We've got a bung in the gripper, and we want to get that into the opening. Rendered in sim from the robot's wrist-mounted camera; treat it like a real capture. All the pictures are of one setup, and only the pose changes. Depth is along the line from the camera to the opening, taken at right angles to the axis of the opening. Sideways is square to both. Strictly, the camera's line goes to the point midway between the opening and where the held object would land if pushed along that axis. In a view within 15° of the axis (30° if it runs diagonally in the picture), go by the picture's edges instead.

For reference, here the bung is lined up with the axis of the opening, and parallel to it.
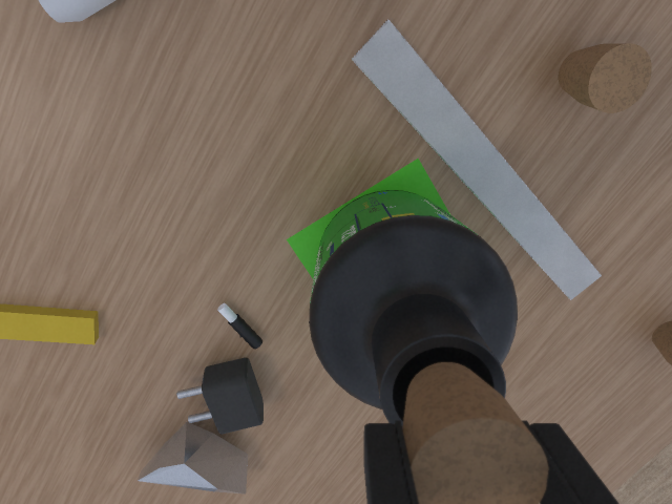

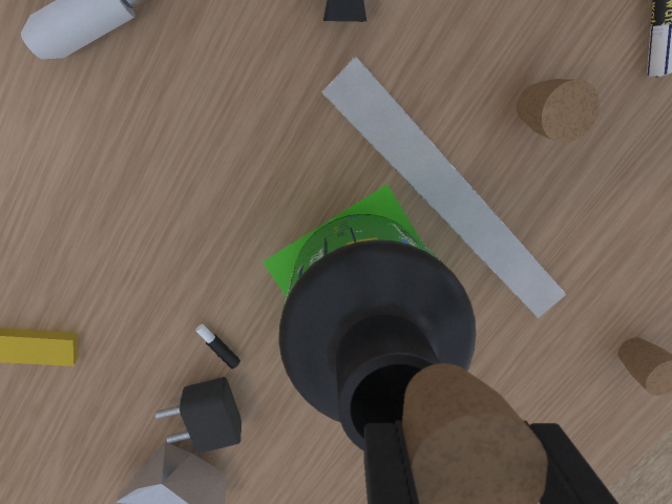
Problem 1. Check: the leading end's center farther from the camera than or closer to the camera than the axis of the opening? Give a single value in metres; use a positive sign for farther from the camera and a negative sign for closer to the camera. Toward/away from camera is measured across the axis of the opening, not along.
-0.004
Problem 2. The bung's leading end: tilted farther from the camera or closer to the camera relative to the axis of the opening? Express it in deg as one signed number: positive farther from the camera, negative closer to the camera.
0
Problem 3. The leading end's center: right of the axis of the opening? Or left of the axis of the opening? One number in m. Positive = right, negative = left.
0.012

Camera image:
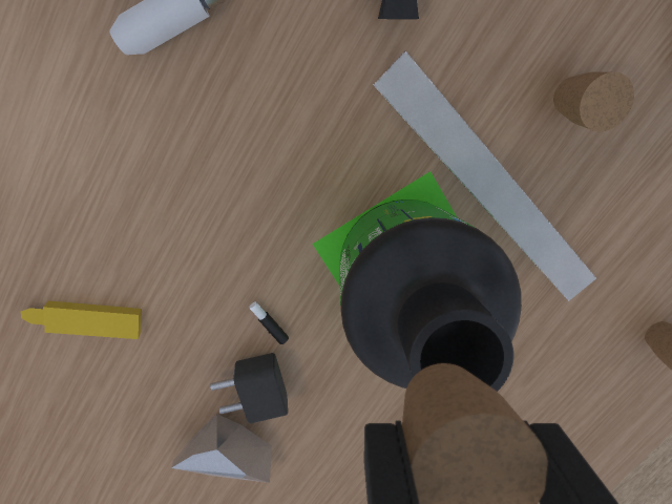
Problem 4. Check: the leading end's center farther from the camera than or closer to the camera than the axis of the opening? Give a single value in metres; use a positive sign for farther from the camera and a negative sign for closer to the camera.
-0.008
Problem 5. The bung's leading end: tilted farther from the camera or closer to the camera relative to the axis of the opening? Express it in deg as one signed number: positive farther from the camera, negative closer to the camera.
-1
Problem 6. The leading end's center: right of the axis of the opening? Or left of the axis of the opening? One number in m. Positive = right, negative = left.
-0.010

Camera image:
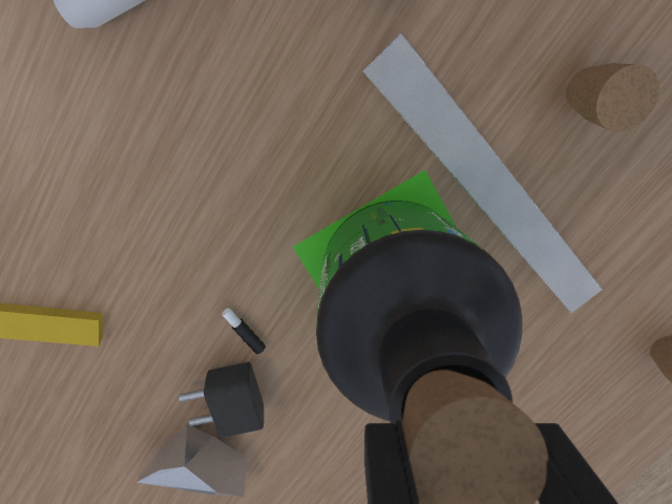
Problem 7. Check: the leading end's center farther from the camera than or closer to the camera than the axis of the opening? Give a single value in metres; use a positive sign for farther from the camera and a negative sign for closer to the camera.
-0.003
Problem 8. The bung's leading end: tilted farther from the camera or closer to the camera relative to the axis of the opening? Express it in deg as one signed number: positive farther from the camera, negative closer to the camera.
10
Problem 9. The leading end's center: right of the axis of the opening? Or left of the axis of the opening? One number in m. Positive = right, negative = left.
-0.002

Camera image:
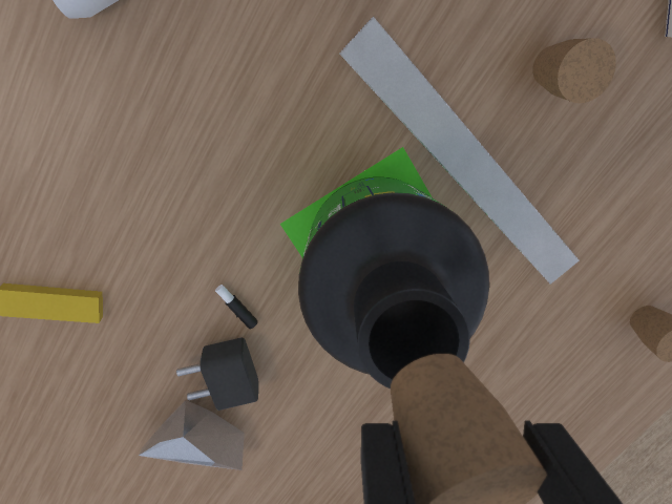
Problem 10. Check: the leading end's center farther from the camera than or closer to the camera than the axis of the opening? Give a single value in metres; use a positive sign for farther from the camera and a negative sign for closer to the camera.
0.000
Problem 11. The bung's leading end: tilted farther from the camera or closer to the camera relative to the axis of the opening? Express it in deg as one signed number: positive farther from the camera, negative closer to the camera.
-28
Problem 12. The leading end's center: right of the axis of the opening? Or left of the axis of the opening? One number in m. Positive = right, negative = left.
0.000

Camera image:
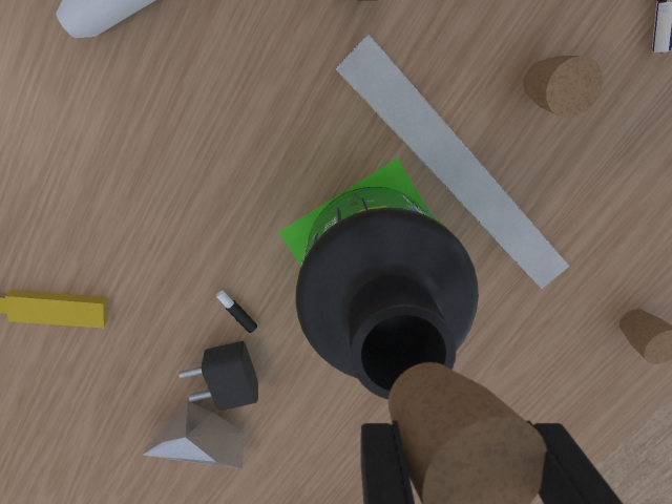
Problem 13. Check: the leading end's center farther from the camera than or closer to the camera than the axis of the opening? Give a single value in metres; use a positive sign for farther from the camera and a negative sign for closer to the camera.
-0.001
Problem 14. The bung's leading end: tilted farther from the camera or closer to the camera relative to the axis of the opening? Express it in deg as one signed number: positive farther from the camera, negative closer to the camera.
-5
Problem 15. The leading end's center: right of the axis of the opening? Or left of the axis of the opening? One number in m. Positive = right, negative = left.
0.002

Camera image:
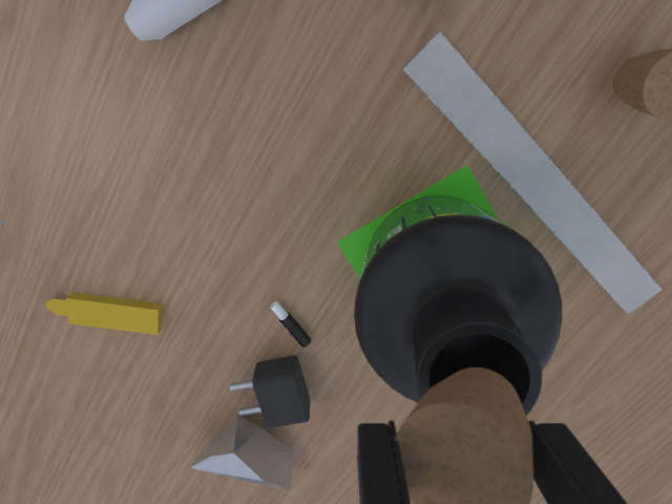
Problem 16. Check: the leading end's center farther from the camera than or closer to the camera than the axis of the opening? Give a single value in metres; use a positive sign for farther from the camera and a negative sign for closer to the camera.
0.002
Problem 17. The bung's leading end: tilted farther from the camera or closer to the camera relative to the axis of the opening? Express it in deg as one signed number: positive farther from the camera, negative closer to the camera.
9
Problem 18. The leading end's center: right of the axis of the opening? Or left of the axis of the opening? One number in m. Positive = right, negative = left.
-0.002

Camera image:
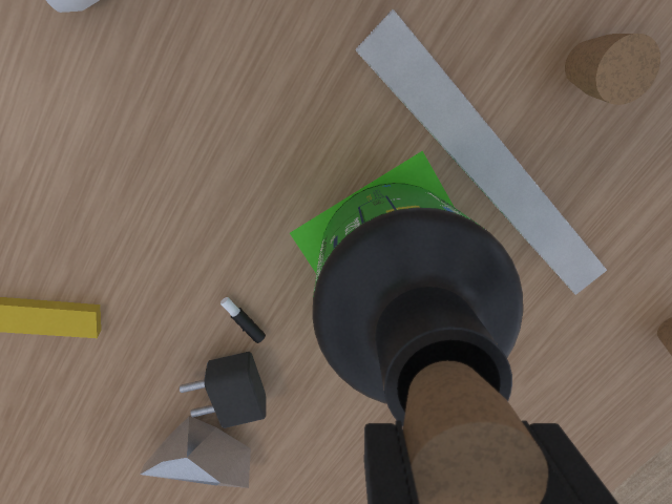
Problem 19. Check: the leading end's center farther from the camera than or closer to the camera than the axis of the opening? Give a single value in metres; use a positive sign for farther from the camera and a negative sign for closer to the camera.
0.002
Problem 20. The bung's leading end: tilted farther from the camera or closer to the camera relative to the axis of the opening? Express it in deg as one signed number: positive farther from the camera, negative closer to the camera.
-1
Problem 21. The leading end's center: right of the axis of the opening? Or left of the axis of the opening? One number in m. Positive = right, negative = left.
-0.001
